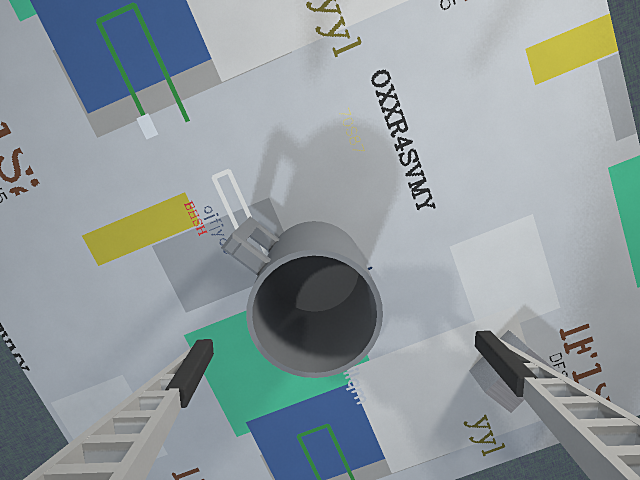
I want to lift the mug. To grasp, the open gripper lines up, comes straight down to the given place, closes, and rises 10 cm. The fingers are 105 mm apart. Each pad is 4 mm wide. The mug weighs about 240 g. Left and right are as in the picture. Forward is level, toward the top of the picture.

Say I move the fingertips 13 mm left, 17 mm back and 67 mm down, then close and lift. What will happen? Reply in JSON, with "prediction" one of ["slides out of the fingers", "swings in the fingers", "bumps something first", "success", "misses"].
{"prediction": "misses"}

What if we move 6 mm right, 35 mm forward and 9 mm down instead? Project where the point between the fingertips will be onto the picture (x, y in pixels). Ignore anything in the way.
(357, 252)

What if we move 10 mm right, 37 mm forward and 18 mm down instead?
(364, 244)
